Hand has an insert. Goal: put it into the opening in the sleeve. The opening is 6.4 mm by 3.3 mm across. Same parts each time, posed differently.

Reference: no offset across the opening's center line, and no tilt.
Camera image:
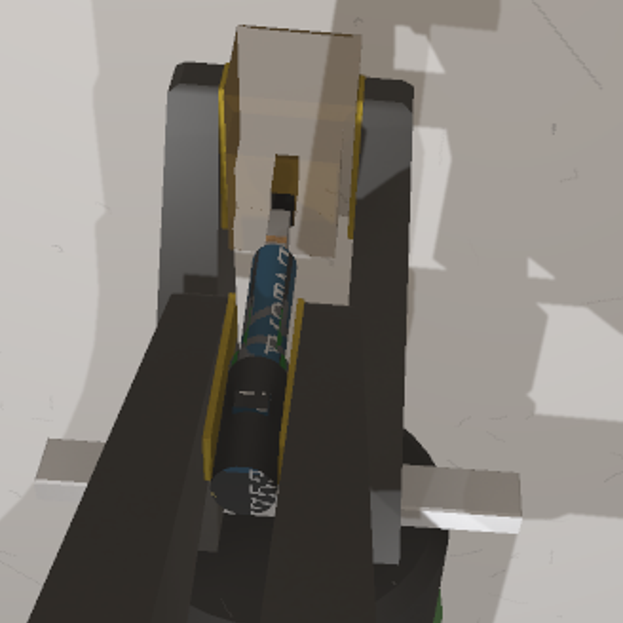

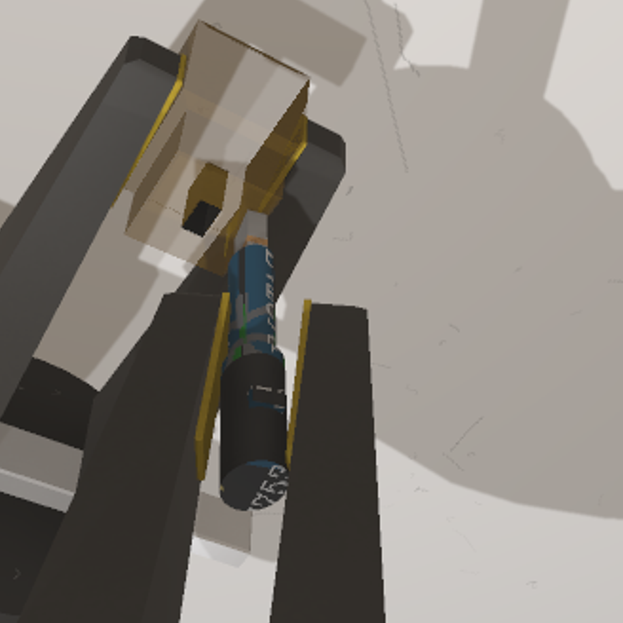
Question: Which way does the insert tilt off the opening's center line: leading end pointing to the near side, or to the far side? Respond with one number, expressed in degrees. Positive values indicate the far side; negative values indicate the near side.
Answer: 2

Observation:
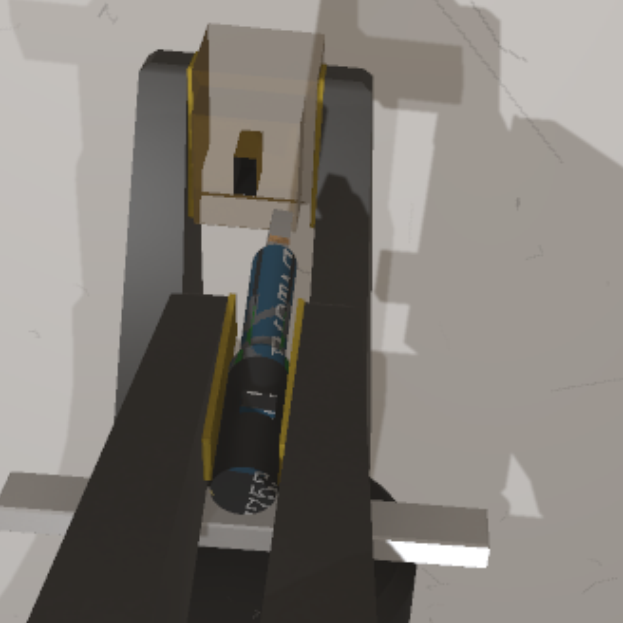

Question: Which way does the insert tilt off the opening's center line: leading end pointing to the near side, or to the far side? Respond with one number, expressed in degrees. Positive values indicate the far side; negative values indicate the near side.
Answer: -11

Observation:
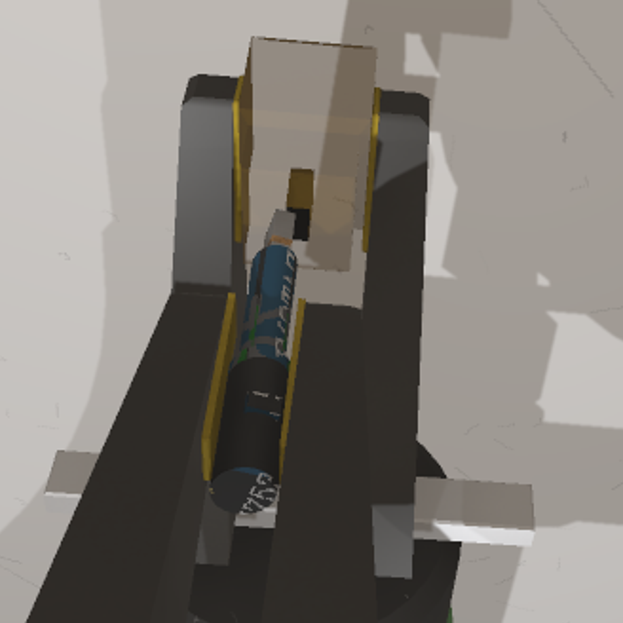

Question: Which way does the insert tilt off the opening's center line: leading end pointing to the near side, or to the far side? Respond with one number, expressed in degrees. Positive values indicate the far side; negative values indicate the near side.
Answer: 0

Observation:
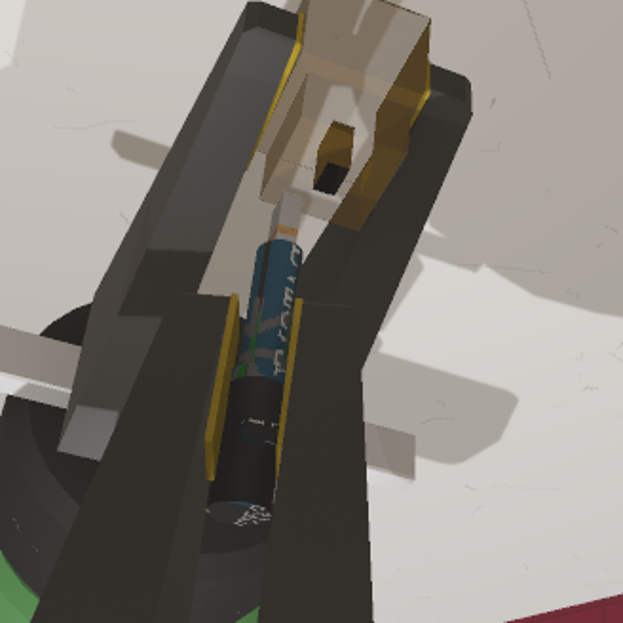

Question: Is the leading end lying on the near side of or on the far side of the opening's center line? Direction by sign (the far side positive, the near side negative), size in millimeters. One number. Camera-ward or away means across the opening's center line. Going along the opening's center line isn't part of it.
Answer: -1

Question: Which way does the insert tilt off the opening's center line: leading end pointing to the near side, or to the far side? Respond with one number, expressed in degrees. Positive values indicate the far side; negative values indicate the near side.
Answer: -10

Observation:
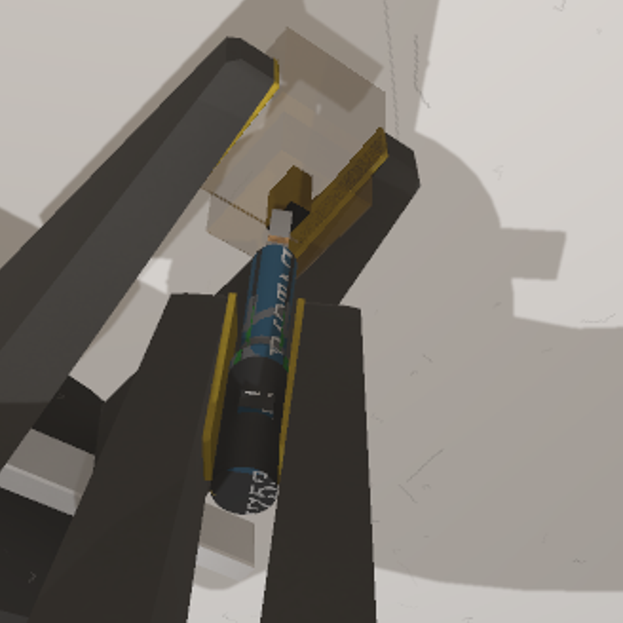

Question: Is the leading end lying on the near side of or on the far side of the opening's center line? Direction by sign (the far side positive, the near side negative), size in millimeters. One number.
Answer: -1

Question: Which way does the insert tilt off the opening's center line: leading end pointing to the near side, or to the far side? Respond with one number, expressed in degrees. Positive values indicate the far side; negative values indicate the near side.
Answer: -4

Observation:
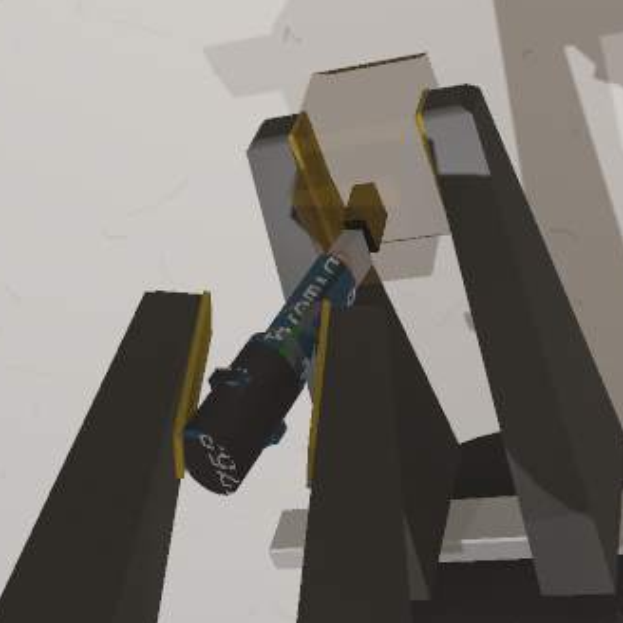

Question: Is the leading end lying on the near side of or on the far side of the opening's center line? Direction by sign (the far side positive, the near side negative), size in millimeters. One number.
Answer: 0

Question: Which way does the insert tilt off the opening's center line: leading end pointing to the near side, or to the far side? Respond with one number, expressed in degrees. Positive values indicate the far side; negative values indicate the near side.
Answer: 2

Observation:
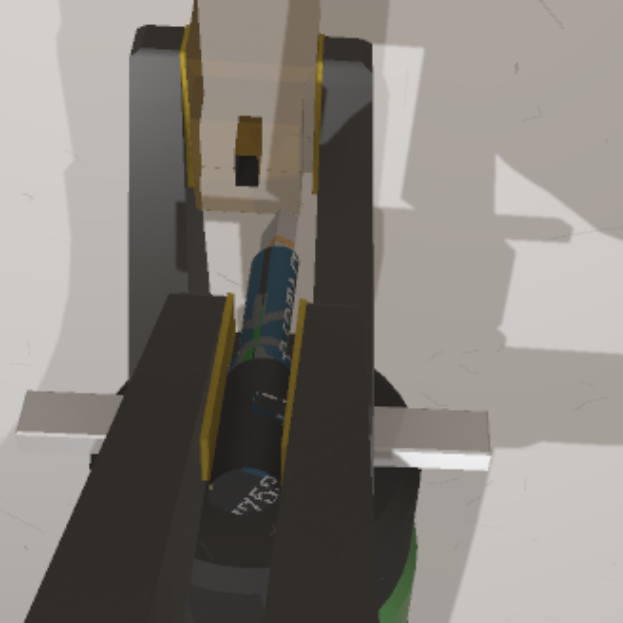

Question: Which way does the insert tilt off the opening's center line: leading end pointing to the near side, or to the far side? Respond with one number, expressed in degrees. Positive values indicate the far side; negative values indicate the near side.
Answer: 4
